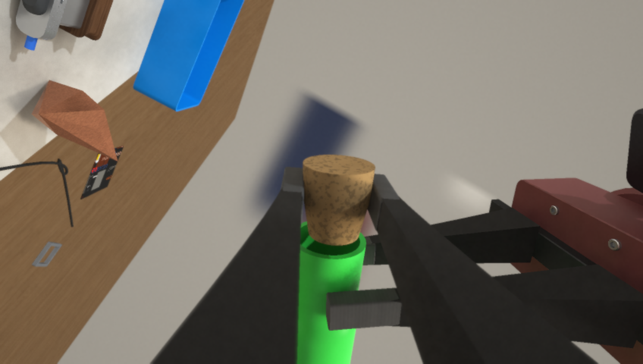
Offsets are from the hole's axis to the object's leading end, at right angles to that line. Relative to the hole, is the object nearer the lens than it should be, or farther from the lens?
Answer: Nearer
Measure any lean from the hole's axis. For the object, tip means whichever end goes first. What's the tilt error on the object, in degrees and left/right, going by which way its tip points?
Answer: 2° right
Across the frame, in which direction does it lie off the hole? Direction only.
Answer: right
